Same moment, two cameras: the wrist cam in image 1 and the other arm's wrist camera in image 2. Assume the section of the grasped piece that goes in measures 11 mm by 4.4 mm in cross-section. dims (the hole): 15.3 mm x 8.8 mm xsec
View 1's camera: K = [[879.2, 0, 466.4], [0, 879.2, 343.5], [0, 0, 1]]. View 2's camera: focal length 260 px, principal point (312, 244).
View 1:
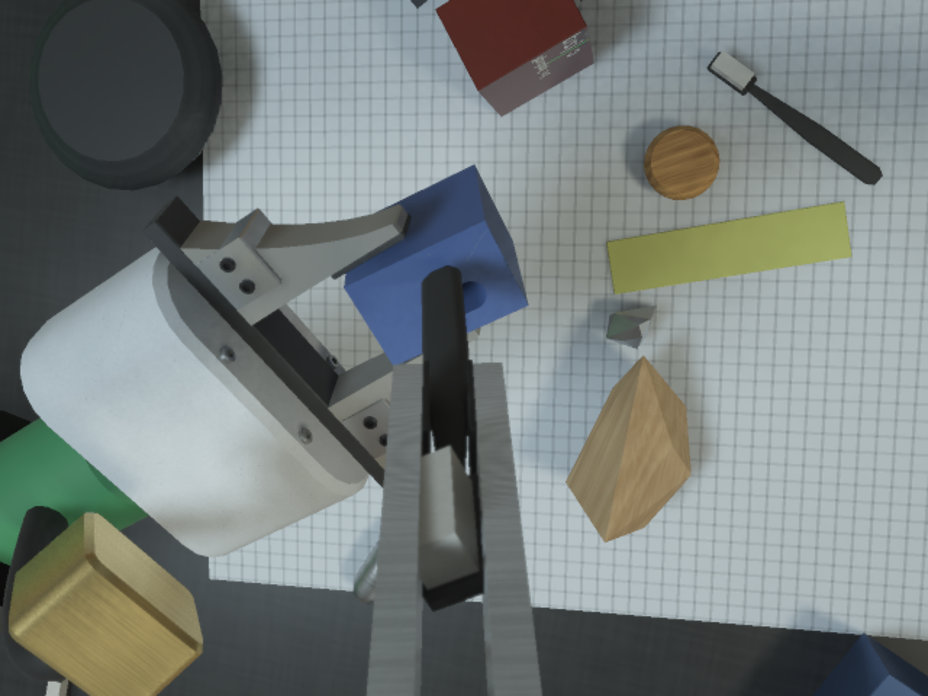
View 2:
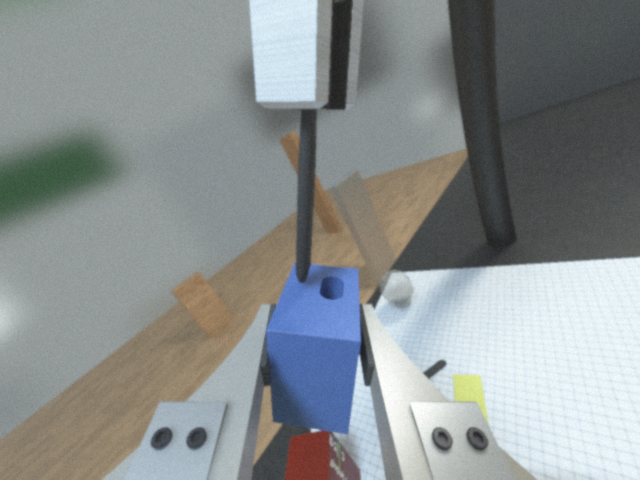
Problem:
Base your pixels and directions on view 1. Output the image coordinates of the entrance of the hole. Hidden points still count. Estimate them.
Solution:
(459, 300)

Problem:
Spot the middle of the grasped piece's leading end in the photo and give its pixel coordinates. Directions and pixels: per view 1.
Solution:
(440, 272)

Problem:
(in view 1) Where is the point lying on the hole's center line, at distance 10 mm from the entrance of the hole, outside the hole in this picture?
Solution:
(461, 318)

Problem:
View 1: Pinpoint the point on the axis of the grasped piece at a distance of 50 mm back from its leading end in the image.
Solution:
(446, 380)

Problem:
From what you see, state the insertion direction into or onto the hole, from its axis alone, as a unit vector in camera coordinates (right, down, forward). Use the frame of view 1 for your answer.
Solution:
[-0.05, -0.50, 0.86]

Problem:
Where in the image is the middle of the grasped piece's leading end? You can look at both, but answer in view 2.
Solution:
(303, 278)

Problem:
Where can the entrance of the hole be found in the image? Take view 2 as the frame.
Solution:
(332, 287)

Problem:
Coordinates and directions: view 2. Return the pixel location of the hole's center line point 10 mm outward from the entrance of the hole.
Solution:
(333, 264)

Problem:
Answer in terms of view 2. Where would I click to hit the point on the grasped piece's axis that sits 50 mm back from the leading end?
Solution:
(308, 136)

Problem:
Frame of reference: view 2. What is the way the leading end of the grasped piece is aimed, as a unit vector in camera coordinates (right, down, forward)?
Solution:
[-0.05, 0.90, 0.44]

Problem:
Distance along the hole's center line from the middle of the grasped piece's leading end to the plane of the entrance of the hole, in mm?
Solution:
3 mm

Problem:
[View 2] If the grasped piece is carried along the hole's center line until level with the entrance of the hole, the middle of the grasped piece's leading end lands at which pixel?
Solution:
(303, 284)

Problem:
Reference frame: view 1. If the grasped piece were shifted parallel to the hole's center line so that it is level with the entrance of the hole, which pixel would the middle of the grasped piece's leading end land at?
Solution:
(440, 267)

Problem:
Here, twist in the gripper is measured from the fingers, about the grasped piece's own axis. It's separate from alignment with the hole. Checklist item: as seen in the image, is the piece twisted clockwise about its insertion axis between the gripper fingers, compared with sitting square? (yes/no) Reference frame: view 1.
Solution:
No

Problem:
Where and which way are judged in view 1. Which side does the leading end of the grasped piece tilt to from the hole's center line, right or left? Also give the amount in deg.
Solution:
right, 0.2 degrees

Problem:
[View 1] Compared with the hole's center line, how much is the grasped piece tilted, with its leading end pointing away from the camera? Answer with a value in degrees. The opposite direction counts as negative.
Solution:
-1.8

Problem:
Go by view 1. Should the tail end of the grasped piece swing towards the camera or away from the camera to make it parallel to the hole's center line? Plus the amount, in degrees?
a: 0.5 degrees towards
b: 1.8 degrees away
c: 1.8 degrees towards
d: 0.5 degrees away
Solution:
c

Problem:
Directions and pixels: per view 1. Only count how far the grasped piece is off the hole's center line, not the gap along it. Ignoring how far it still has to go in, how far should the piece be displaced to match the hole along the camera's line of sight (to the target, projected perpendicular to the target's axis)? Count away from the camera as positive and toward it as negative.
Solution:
+10 mm

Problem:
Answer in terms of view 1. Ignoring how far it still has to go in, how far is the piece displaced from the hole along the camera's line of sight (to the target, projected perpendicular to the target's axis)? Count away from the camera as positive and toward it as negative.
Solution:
-10 mm
